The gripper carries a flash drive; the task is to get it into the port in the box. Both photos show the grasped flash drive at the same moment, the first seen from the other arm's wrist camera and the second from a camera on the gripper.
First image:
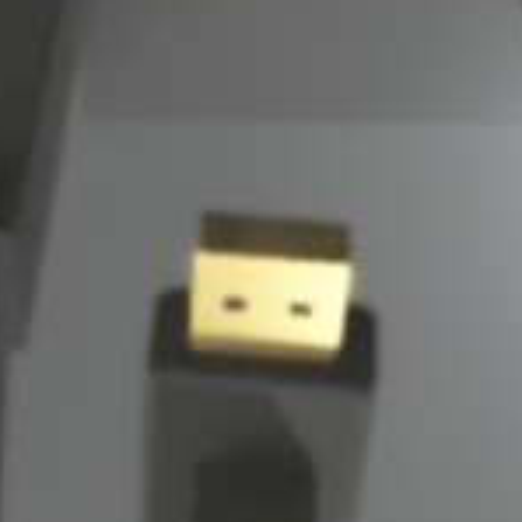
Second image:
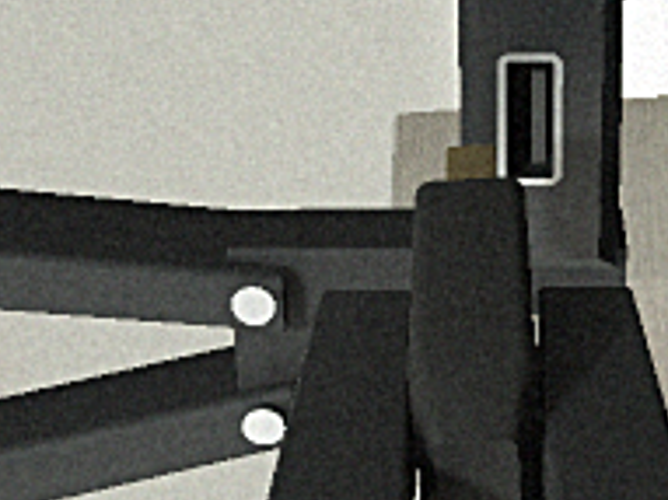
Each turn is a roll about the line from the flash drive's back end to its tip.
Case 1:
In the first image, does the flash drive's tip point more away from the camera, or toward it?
Toward
